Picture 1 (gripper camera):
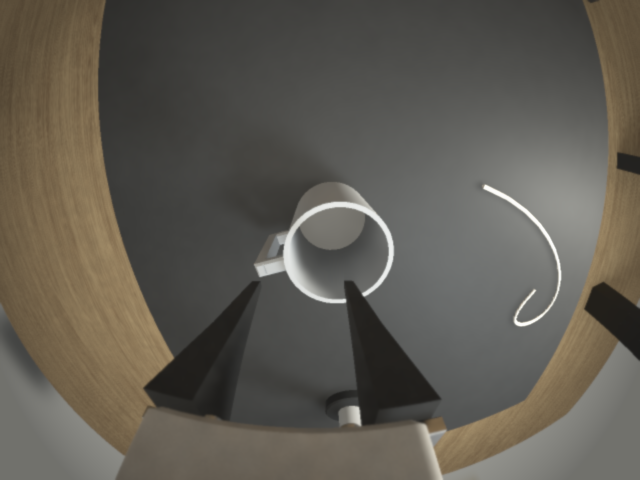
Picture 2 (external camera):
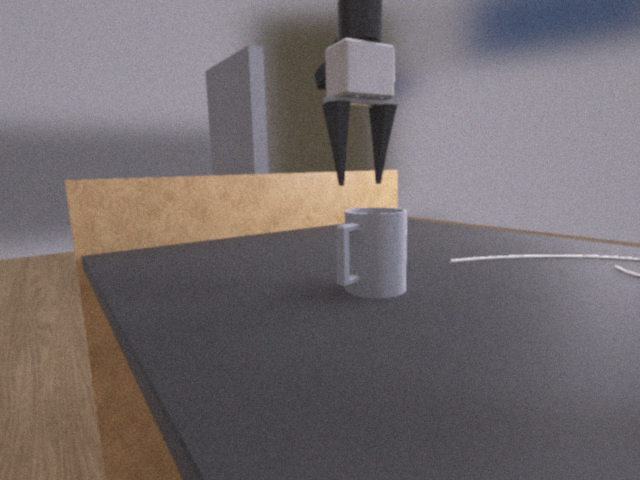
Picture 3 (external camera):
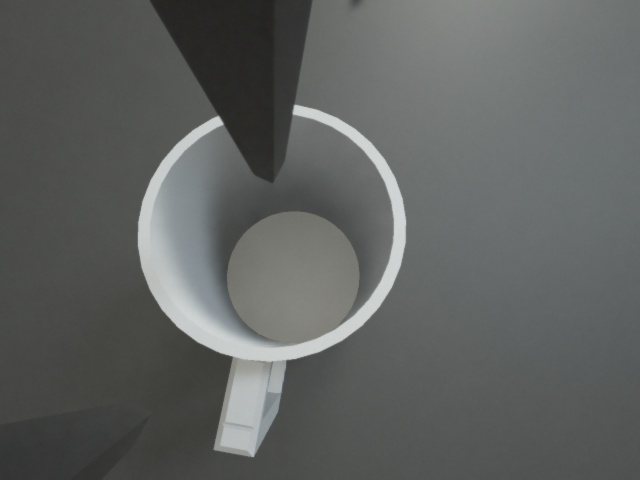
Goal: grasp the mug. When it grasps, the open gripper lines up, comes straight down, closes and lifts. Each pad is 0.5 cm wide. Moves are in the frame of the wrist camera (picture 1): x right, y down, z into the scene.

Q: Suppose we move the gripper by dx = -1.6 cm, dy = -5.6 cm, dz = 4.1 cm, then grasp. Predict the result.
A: A finger hits the mug on the way in.

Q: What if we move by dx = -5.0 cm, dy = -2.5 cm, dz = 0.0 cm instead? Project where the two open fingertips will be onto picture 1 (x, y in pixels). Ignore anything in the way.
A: (188, 242) and (261, 242)

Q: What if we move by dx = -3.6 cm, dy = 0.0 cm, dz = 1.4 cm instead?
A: (215, 278) and (286, 279)
